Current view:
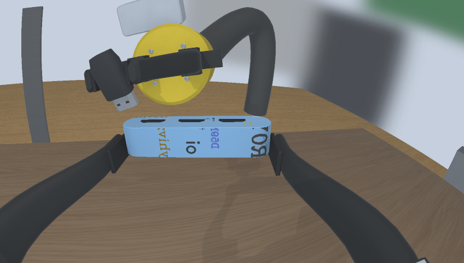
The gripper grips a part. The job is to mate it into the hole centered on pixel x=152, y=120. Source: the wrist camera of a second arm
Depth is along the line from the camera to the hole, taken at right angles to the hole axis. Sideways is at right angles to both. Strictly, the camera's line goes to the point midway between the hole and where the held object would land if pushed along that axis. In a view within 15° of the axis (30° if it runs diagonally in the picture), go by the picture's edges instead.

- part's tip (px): (127, 107)
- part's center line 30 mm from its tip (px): (103, 61)
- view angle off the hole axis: 71 degrees
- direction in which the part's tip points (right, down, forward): [0.25, 0.75, 0.61]
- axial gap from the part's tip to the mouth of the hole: 6.9 mm
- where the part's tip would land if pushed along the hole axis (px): (129, 118)
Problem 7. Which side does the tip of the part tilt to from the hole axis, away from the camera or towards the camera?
away
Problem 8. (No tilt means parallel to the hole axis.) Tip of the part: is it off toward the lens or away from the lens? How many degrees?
Away from the lens, 8°
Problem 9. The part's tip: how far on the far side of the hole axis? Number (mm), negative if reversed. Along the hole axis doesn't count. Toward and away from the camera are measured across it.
9.6
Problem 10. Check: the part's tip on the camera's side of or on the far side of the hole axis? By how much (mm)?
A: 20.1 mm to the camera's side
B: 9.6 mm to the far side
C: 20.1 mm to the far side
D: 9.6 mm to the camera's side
B
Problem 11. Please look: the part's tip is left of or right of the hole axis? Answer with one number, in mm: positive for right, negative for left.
-13.0
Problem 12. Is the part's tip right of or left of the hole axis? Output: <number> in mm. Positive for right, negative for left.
-13.0
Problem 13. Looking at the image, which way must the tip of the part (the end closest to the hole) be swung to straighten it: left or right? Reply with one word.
left
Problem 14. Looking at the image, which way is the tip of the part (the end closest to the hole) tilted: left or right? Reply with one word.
right
